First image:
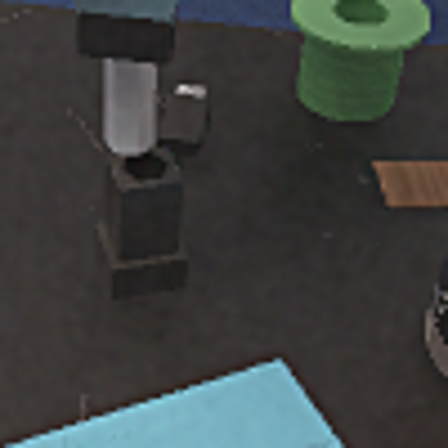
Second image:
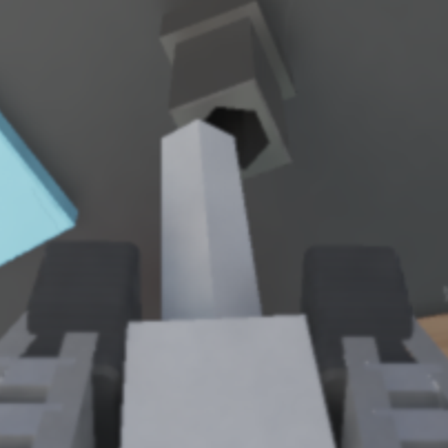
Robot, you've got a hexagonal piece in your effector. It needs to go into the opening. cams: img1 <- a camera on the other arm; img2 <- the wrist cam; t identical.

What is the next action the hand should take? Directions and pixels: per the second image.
Tilt the hexagonal piece's tail end 3° left, pivoting on its tip. Twist it 23° counterclockwise, as seen from its tail end. Shift the hexagonal piece 5 mm right and 3 mm farther from the camera. Then slide it straight in.
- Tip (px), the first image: [129, 142]
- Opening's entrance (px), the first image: [144, 166]
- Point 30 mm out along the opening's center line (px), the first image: [150, 54]
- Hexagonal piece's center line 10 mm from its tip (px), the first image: [130, 103]
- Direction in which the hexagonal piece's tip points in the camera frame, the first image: [0.01, 0.79, 0.61]
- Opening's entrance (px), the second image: [231, 138]
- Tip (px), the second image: [197, 156]
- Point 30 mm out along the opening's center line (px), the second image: [235, 281]
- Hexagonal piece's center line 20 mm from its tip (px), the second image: [204, 252]
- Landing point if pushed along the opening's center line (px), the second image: [198, 118]
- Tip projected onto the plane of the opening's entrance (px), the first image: [128, 177]
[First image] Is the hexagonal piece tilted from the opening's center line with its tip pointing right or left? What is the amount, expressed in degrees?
1° right
